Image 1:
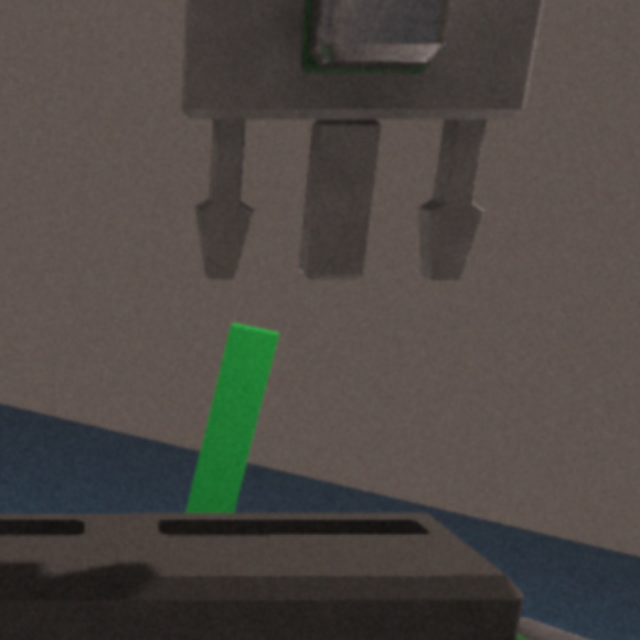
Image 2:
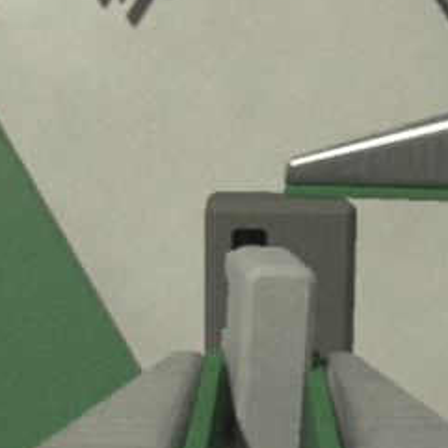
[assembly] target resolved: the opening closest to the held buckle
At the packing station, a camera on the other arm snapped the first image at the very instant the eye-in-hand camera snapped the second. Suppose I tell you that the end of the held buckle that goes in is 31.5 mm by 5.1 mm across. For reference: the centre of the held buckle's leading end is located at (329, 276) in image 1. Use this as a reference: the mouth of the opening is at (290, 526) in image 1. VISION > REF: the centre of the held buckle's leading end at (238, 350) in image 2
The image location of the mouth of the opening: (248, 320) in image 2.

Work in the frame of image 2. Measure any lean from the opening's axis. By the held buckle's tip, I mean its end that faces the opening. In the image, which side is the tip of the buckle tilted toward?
Left

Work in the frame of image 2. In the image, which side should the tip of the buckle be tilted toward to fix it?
Right

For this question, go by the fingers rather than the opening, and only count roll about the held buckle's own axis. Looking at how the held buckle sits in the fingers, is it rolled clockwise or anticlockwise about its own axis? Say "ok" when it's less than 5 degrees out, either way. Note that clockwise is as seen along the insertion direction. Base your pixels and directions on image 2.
ok

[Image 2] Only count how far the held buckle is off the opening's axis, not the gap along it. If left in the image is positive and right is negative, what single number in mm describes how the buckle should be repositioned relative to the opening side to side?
-2.1 mm

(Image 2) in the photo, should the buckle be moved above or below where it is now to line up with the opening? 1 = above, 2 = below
2

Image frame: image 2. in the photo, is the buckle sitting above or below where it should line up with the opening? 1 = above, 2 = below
1

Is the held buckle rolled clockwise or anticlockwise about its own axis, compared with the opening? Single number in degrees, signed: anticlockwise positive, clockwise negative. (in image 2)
-2.9
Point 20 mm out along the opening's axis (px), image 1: (303, 363)
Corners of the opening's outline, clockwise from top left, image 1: (155, 519), (414, 519), (433, 534), (160, 535)
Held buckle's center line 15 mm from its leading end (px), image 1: (344, 135)
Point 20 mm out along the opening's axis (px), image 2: (251, 351)
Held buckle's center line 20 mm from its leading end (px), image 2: (258, 393)
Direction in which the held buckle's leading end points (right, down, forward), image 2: [-0.16, -0.17, 0.97]
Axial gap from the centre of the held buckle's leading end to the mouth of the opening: 29.7 mm
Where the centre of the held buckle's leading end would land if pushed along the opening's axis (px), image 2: (236, 305)
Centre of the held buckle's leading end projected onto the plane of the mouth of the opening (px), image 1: (309, 521)
